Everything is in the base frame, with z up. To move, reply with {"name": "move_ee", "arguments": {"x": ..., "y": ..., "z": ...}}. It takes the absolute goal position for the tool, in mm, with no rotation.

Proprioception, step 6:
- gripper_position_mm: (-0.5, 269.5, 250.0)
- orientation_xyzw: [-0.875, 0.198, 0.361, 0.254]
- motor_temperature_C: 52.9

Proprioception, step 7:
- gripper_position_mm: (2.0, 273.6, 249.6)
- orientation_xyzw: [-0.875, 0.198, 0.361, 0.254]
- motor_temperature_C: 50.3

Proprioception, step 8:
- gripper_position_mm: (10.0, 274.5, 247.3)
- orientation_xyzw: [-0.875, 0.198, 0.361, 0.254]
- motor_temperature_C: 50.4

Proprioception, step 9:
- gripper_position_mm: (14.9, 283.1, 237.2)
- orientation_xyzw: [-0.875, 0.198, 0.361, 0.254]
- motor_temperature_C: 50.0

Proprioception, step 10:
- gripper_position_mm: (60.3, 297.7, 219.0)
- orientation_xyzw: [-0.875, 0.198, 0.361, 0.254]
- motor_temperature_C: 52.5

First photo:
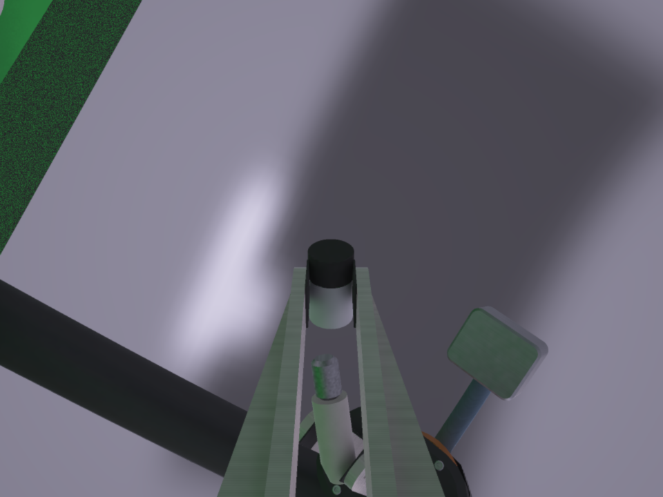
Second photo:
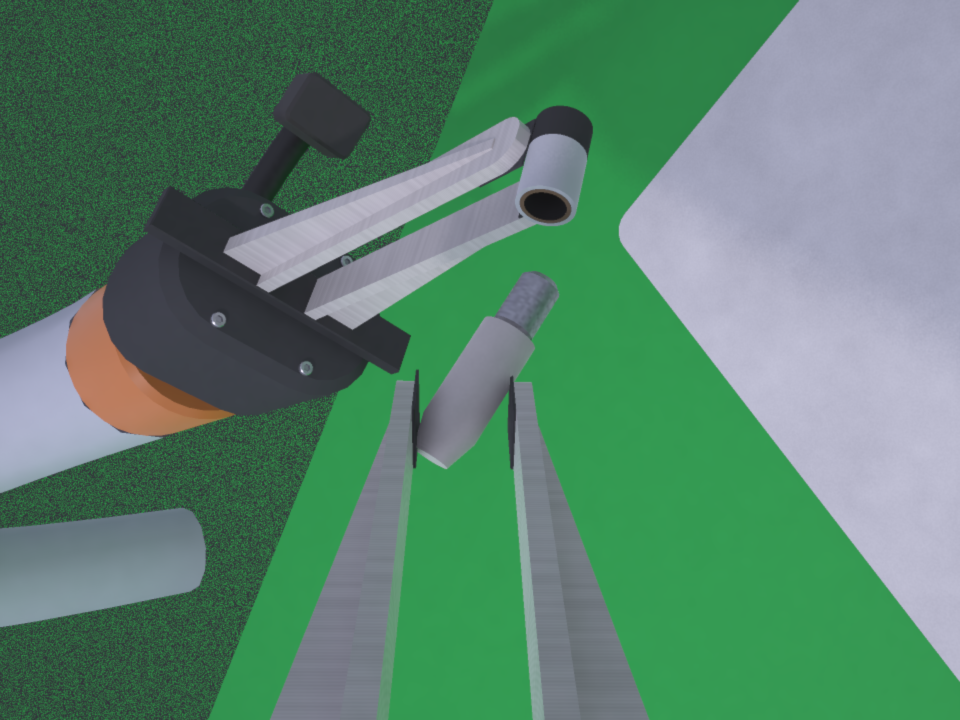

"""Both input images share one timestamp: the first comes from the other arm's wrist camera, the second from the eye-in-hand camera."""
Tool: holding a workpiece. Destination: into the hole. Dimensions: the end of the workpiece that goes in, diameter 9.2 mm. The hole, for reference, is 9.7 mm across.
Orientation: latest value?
[-0.875, 0.198, 0.361, 0.254]
